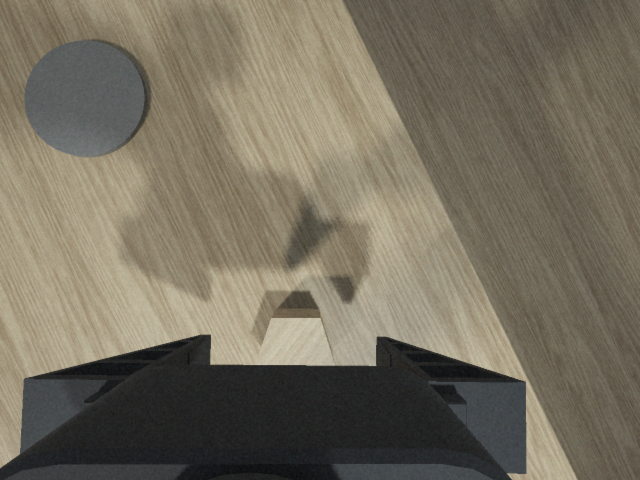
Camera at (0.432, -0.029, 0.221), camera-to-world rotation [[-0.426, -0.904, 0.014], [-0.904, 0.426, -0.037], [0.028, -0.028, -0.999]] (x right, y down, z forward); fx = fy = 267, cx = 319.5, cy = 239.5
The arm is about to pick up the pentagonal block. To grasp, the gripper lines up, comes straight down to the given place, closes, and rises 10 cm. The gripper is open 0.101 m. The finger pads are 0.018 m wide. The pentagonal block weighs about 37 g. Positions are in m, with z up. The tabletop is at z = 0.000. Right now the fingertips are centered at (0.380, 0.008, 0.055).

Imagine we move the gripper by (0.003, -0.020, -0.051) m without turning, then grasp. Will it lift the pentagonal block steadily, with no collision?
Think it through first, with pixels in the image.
Open fingertips: (255, 310) and (380, 312)
Their height above the table: 0.003 m
Way in: clear.
The fingers overlap it by 0.026 m from their tips.
Width at the pads: 0.039 m
Once gripped, the pads press on it about 20° from head-on.
Weight: about 37 g
Center of mass: (296, 344), 0.021 m horizontally from the middle of where it's gripped
The pads can hold that.
Answer: Yes.
